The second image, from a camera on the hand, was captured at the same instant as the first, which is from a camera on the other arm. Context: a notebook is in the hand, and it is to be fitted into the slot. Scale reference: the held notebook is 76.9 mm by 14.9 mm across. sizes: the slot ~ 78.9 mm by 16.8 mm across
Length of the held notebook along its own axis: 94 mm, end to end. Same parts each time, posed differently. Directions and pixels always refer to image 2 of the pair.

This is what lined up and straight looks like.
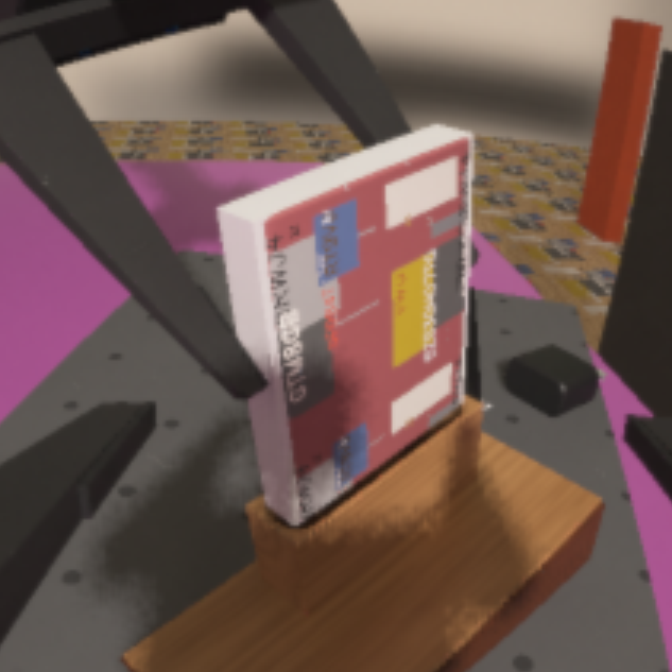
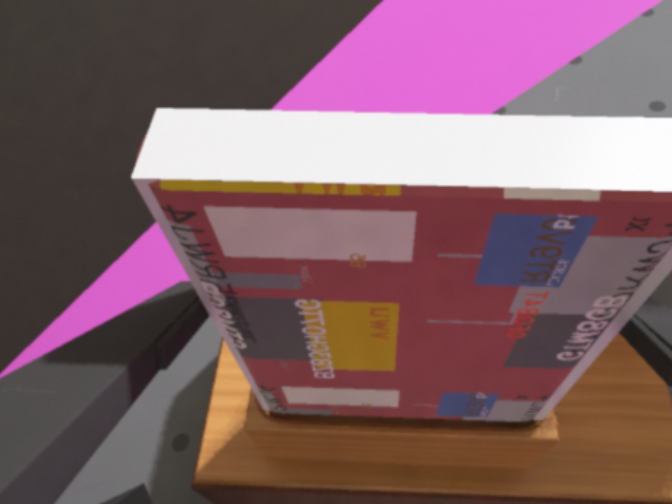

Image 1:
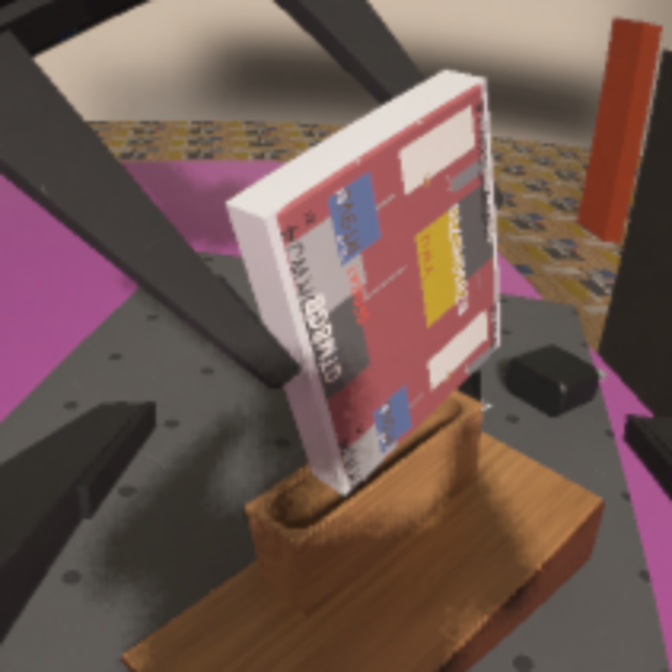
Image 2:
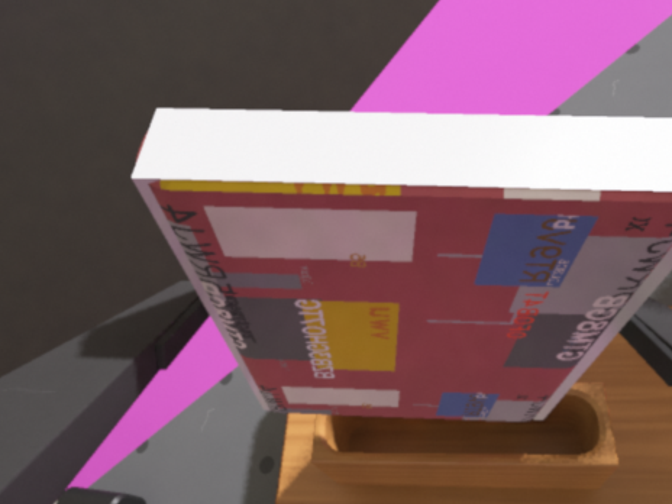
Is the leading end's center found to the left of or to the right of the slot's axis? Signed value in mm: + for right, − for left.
-11.9
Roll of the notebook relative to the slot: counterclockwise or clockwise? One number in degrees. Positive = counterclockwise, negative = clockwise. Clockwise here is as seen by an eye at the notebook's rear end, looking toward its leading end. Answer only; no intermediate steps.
1
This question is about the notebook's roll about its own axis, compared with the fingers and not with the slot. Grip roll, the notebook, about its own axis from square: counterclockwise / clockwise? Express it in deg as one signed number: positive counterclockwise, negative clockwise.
0
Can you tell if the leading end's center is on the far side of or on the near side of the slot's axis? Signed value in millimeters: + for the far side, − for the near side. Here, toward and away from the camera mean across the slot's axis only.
9.1
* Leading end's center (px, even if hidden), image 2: (400, 392)
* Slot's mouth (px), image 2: (455, 422)
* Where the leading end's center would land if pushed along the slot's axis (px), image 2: (407, 406)
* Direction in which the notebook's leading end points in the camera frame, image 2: [0.01, 0.53, 0.85]

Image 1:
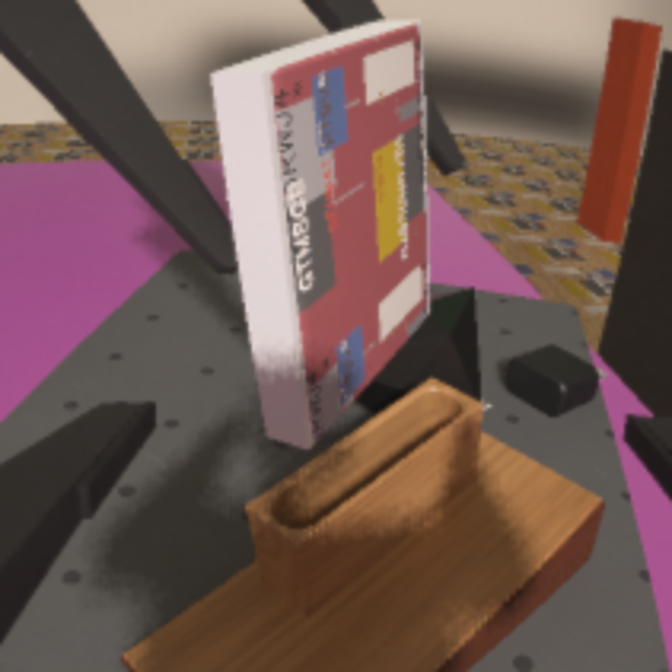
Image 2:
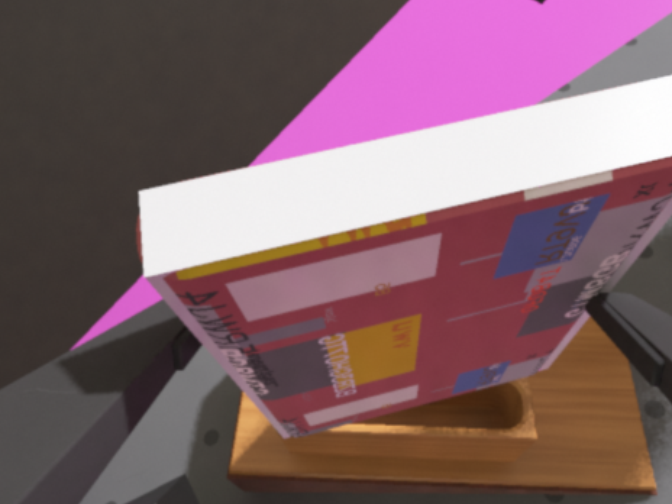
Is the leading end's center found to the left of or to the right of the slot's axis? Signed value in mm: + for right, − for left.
0.8
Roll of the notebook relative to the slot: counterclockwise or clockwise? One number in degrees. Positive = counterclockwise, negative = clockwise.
17
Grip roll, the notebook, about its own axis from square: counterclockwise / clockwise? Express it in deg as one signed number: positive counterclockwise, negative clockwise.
17
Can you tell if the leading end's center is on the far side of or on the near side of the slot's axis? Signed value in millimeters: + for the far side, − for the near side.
-4.3
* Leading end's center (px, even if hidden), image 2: (410, 381)
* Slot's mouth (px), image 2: (405, 399)
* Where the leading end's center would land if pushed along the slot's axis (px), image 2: (406, 412)
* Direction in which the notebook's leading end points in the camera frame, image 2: [0.03, 0.48, 0.88]

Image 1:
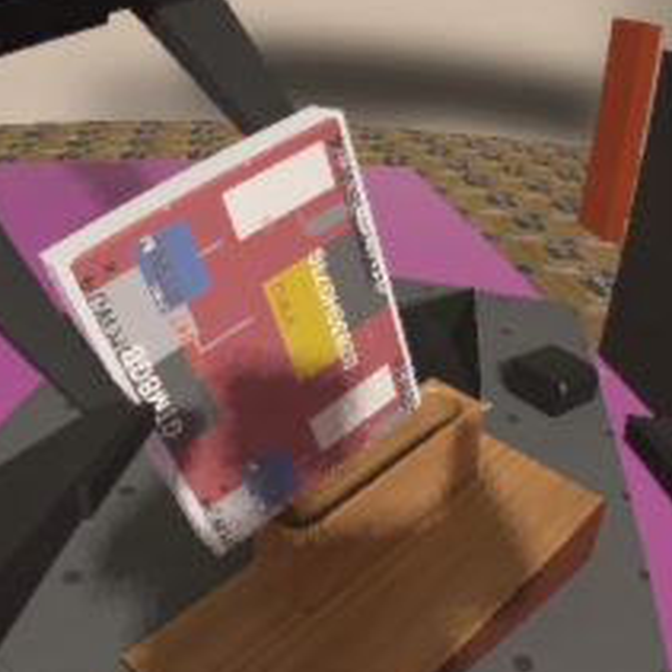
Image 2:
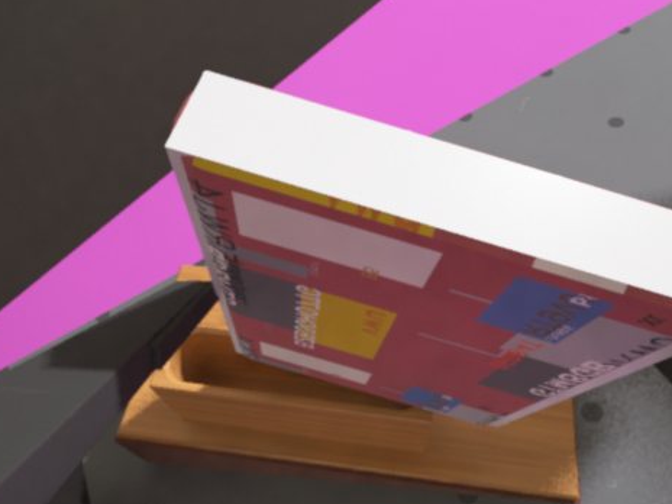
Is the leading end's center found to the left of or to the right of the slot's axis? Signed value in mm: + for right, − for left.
21.8
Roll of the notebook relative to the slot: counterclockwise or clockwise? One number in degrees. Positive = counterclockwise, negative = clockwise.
-6
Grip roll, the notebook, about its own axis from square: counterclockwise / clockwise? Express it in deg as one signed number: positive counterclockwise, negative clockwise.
-12
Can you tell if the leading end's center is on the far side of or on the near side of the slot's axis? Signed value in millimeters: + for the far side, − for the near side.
-8.8
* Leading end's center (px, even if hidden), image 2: (371, 367)
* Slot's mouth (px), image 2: (295, 367)
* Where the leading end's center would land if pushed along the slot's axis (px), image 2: (371, 379)
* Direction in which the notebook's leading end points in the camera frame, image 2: [-0.14, 0.40, 0.90]

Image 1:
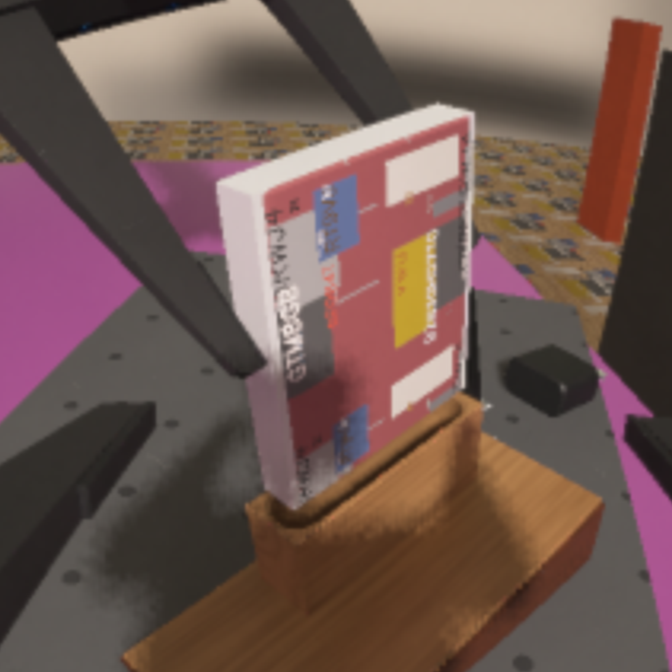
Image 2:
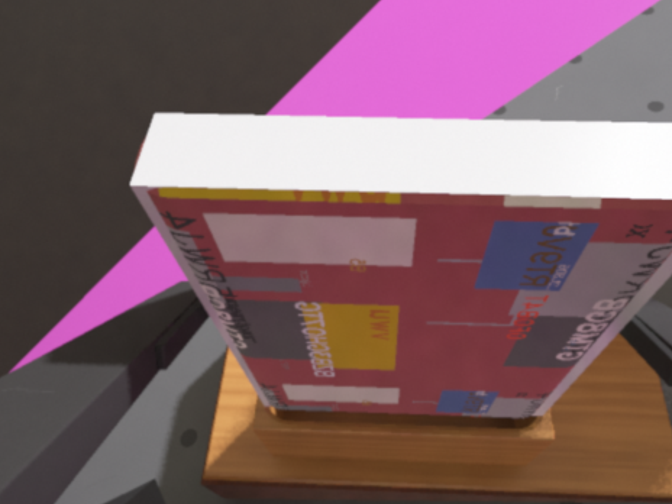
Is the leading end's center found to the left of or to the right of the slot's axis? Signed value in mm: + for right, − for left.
-0.8
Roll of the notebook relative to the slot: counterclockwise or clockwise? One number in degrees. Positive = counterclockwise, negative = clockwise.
0
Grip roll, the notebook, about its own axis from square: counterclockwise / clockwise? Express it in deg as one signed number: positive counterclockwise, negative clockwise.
0
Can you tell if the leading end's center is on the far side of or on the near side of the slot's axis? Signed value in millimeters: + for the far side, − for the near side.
-0.4
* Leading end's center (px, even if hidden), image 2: (400, 388)
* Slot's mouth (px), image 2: (402, 394)
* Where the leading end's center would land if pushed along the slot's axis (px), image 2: (400, 395)
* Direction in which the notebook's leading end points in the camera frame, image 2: [0.01, 0.51, 0.86]
